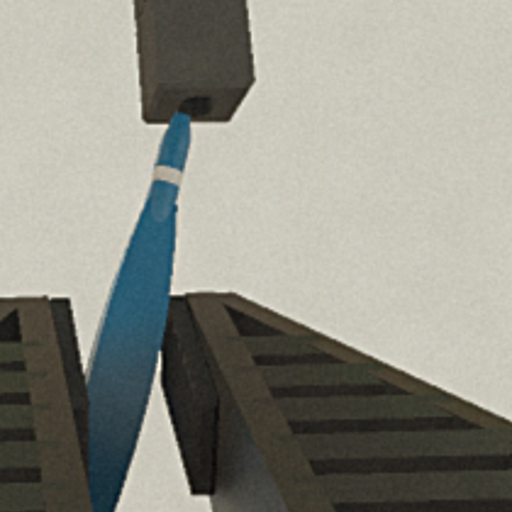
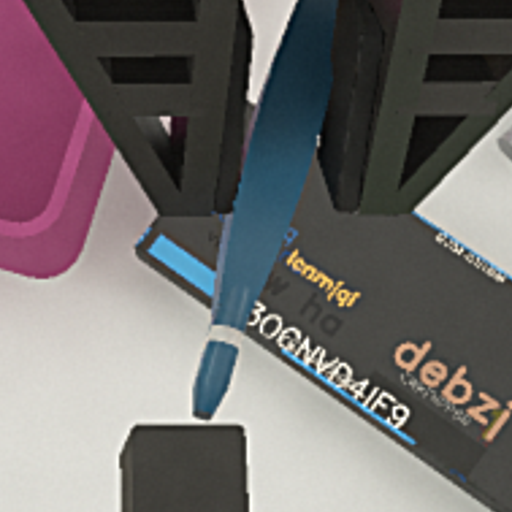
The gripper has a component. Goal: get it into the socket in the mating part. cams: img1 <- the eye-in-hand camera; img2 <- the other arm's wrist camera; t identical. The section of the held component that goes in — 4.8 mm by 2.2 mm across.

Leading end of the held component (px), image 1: [180, 119]
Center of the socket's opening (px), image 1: [197, 106]
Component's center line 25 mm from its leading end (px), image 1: [103, 435]
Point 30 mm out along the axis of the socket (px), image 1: [233, 504]
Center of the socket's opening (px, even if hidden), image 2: [179, 436]
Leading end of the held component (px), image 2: [202, 415]
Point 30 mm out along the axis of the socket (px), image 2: [164, 33]
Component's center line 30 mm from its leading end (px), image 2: [311, 29]
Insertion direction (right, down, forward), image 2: [0.01, 0.97, -0.24]
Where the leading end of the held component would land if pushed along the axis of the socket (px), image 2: [203, 434]
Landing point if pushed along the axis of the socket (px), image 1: [179, 103]

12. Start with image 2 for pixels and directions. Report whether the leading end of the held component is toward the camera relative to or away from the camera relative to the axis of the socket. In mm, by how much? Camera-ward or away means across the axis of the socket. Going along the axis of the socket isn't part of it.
Toward, 0.6 mm

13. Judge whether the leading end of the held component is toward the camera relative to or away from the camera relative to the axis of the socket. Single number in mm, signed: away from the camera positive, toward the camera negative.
-0.6

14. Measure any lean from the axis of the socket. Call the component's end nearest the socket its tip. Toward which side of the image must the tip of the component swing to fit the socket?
Right

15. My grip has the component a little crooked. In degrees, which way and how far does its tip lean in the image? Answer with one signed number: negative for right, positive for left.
18°

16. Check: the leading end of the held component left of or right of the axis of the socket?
Right

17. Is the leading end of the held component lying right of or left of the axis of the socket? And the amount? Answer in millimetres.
Right, 1.6 mm

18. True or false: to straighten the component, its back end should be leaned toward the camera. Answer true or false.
true

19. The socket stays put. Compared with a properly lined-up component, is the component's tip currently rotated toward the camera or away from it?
The tip is rotated 2° toward the camera.
